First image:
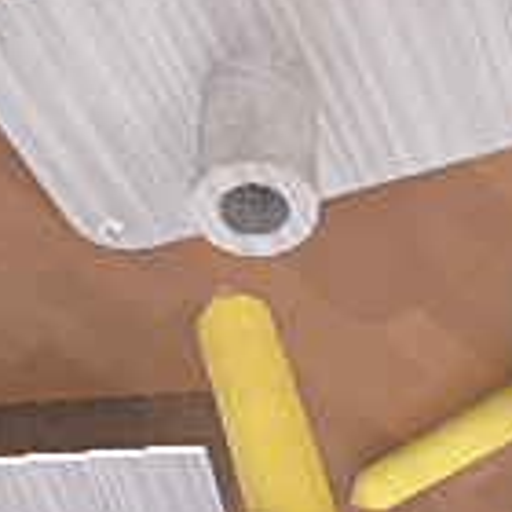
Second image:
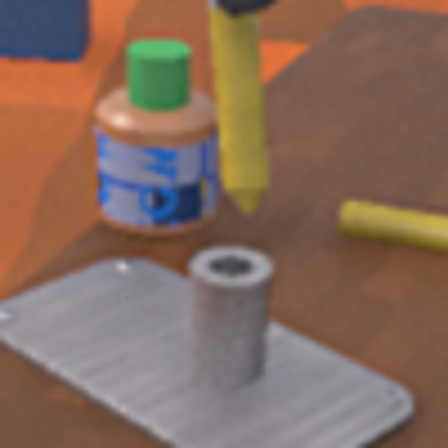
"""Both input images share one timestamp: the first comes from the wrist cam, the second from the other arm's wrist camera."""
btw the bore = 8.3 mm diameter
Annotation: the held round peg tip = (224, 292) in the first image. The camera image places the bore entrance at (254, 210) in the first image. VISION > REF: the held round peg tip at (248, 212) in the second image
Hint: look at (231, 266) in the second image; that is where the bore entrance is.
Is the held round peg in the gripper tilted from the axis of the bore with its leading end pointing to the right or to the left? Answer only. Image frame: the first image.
Left
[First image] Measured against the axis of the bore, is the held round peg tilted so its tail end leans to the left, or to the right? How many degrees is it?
Right, 15°
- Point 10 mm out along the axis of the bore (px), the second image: (234, 215)
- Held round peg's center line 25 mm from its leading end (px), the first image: (279, 472)
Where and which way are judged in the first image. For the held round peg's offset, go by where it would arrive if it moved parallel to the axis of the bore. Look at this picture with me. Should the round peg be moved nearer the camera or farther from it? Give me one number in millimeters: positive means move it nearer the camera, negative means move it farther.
+2 mm
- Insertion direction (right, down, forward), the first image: [0.00, -0.75, 0.66]
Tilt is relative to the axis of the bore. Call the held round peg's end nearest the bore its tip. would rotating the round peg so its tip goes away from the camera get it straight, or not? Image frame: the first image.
no
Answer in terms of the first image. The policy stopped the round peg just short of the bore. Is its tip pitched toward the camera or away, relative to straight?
Its tip is pitched away from the camera.
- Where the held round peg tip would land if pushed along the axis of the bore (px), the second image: (245, 271)
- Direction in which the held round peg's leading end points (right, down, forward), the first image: [-0.27, -0.72, 0.64]
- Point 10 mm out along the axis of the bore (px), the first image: (250, 273)
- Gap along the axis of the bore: 12 mm
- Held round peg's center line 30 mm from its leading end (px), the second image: (235, 33)
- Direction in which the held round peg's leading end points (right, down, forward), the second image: [0.09, 0.94, 0.33]
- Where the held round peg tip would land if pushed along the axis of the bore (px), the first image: (229, 219)
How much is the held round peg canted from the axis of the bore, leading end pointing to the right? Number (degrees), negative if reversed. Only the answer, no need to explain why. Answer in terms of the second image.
7
